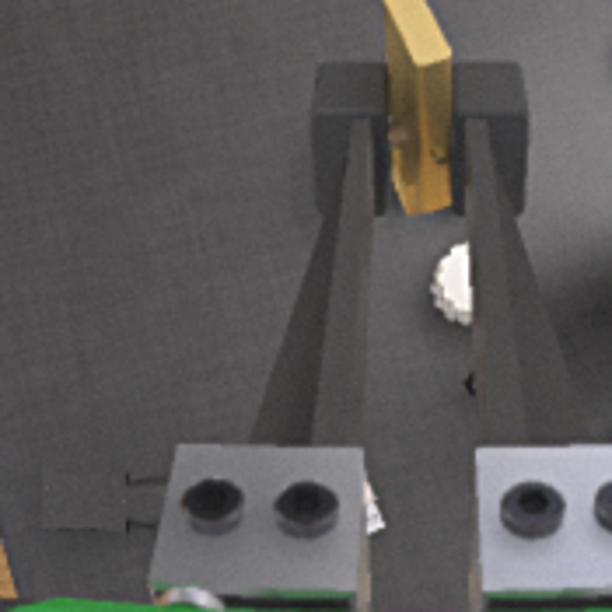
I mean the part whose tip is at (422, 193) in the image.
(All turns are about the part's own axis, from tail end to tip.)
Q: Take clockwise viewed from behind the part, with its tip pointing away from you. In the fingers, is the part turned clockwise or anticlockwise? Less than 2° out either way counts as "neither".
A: anticlockwise
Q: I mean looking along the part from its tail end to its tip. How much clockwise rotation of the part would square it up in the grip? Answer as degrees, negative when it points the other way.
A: 20
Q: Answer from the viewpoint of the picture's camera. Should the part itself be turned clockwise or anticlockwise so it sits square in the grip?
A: clockwise
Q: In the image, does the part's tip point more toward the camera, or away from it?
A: away
